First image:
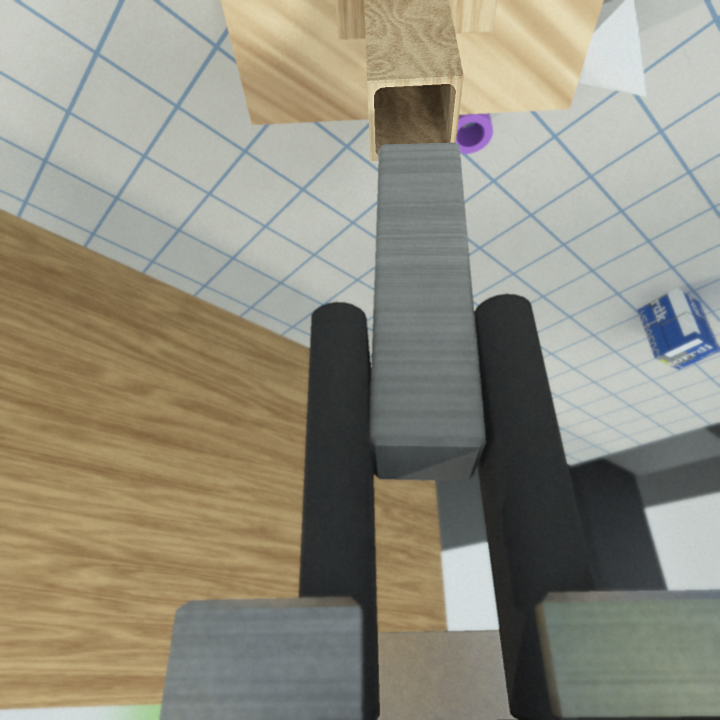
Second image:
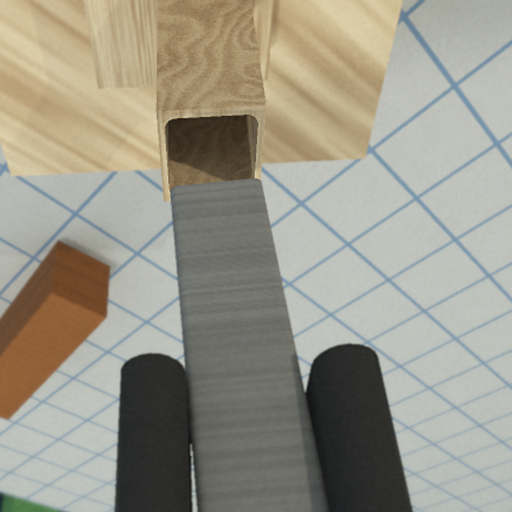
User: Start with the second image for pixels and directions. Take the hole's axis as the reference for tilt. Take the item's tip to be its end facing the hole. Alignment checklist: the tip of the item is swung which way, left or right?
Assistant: left
